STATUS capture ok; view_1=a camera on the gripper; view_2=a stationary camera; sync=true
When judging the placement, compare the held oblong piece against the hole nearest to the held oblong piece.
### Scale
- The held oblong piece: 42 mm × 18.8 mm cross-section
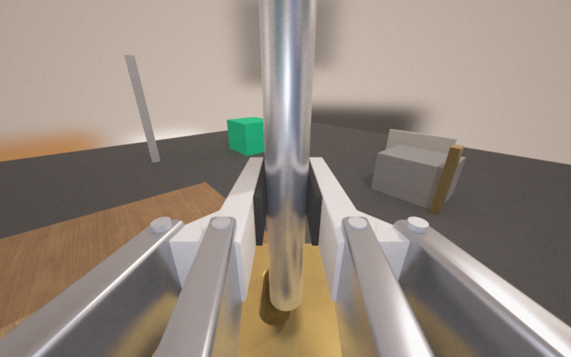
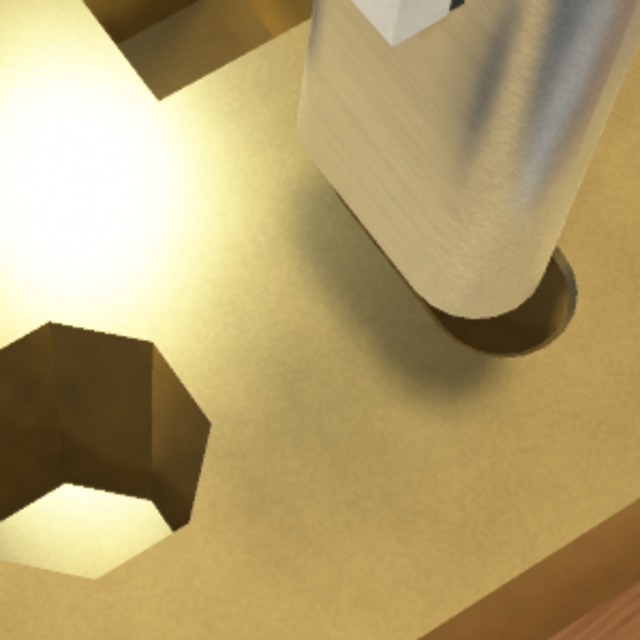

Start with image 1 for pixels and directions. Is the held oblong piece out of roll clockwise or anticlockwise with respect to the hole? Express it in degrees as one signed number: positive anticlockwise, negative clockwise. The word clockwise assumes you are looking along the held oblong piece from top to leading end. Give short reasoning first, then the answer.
Across its leading end, its midline runs from [270, 278] to [300, 278]
Matched to the hole, that would run from [270, 278] to [300, 278]
So it's rolled about 0°
=> 0

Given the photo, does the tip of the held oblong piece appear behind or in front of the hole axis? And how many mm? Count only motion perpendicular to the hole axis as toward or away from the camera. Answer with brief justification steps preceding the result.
Image 1: leading end at [285, 278], hole at [276, 291]
Image 2: leading end at [419, 188], hole at [449, 225]
Let g be the gap along the axis, d the offset away from image 1's camera, and s the offset to the right in image 1
s ≈ 6.2 mm
In image 1 it looks 6.8 mm out along the axis: 0.62 g + 0.79 d - 0.02 s = 6.8
In image 2 it looks 3.6 mm out along the axis: 0.51 g - 0.53 d - 0.68 s = 3.6
Solving: g = 13.5 mm, d = -1.8 mm
=> in front, 1.8 mm

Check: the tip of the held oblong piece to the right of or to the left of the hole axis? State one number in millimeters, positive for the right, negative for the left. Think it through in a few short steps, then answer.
Leading end at [285, 278], hole at [276, 291]
Gap along the axis ≈ 13.4 mm
Pushed straight in, it lands at [285, 293]
Its miss has a component of 9.4 px to the right
Scale that way ≈ 1.51 px/mm
Offset = 9.4 / 1.51 = 6.2 mm
=> 6.2
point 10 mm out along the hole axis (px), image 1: [275, 280]
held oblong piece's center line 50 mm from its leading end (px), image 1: [286, 211]
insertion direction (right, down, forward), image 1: [0.00, 0.92, 0.40]
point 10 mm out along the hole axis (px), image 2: [461, 187]
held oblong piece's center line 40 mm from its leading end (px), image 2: [467, 3]
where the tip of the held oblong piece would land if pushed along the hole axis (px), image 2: [406, 238]

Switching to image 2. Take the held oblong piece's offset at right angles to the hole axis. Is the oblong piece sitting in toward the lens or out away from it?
in
